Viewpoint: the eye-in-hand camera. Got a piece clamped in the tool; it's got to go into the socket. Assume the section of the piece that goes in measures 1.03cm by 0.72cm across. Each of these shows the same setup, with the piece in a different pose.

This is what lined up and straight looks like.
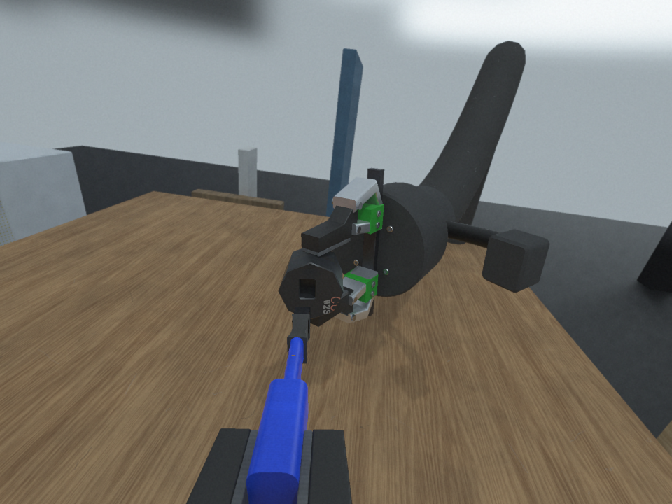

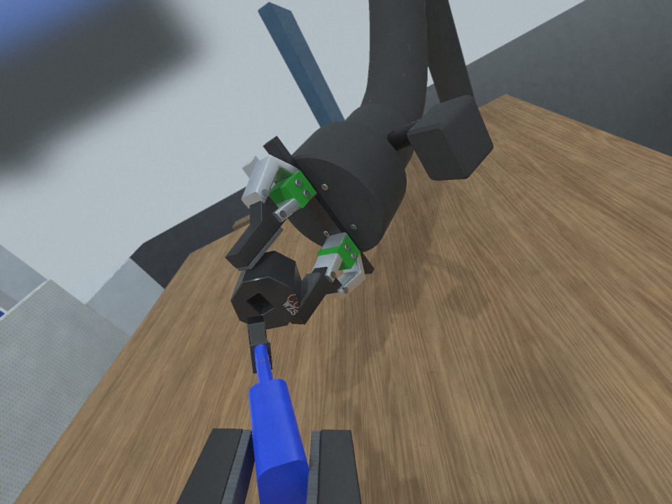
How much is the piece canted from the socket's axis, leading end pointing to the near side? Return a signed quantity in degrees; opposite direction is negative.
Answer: -13
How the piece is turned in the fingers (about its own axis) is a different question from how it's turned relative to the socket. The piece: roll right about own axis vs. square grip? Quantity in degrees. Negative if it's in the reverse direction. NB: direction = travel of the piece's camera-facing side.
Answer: -2
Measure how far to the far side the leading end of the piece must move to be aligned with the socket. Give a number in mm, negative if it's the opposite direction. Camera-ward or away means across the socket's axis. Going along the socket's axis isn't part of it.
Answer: 1.6
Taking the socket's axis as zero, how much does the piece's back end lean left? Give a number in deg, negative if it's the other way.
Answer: -12
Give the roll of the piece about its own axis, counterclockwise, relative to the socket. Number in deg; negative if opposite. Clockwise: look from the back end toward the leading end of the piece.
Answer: -35
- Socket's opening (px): [260, 304]
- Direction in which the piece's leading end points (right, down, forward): [-0.32, -0.31, 0.89]
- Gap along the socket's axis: 17.5 mm
